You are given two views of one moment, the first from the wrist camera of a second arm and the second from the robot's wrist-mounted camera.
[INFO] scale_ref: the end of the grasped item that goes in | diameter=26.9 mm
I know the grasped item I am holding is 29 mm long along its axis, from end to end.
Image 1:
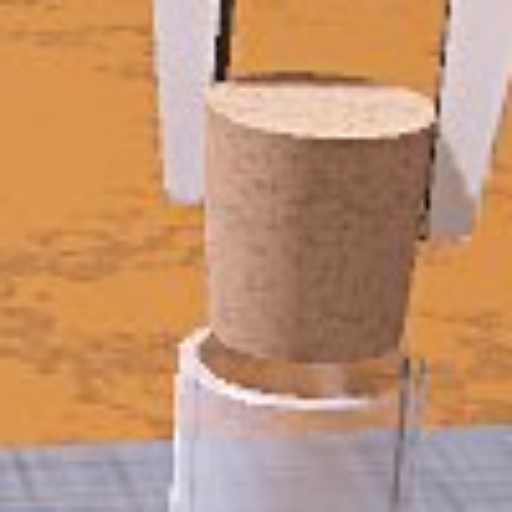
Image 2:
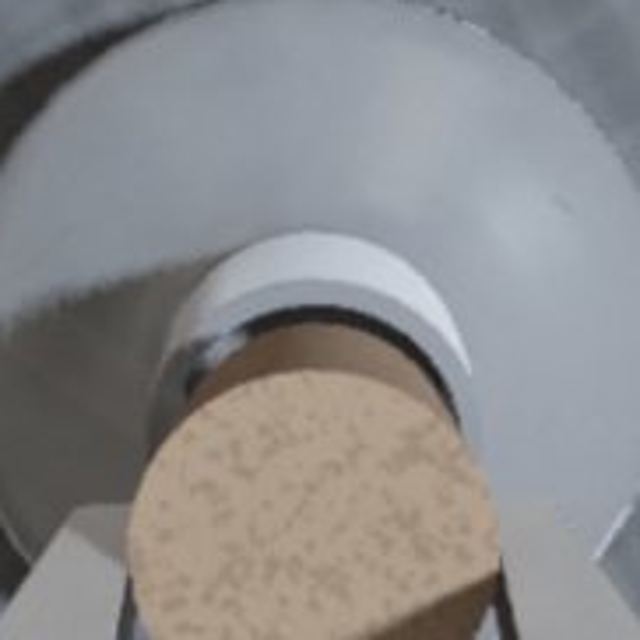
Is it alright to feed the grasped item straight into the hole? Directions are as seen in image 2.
Yes. It's lined up and straight, so push it straight in.
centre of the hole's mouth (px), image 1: [302, 357]
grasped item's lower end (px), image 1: [305, 327]
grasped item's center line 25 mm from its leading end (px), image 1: [318, 137]
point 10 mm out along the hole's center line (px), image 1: [307, 283]
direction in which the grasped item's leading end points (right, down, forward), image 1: [-0.07, 0.93, 0.37]
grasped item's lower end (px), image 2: [315, 459]
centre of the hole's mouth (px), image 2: [315, 448]
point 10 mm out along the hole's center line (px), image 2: [315, 475]
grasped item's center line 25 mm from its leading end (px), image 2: [314, 536]
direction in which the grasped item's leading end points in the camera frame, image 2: [-0.03, -0.17, 0.98]
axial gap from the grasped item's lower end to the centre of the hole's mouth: 4 mm
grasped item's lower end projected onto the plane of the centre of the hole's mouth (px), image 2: [315, 448]
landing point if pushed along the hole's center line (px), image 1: [303, 357]
